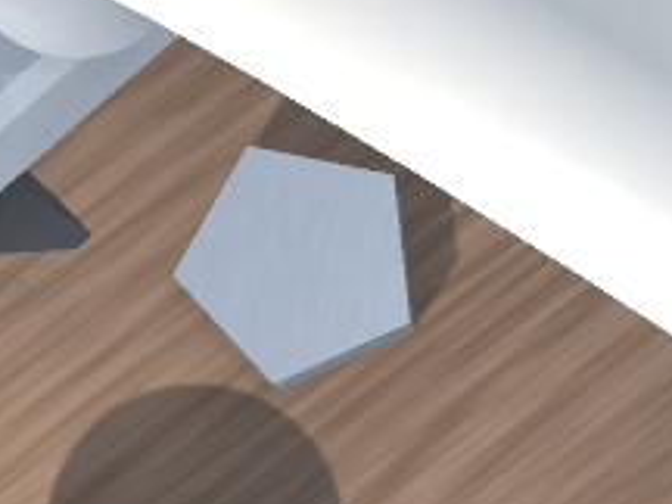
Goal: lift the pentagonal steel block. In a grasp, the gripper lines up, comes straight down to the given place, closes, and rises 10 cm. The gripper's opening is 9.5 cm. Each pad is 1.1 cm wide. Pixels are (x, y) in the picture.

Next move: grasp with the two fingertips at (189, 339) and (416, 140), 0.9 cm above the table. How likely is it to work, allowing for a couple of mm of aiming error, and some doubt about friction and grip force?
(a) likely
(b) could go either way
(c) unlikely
b
